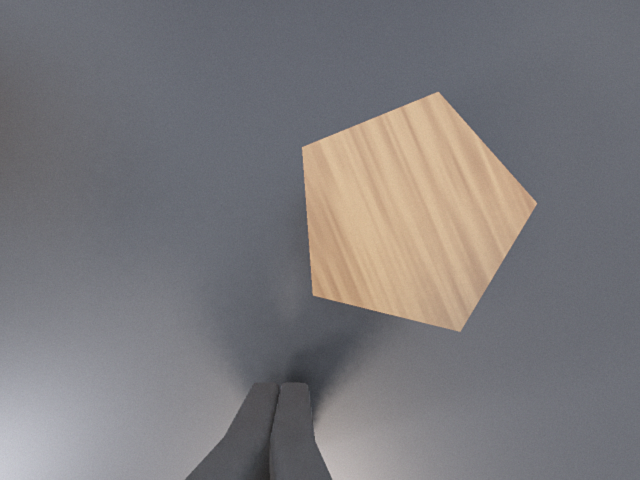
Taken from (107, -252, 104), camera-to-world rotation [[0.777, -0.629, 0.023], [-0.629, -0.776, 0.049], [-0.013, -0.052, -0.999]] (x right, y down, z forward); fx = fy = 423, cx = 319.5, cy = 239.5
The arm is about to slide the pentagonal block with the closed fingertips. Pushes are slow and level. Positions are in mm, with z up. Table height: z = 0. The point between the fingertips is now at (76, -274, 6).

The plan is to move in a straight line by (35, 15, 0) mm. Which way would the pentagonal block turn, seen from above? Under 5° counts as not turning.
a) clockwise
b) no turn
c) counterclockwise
b

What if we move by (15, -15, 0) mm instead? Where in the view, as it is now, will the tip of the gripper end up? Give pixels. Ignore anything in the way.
(372, 433)
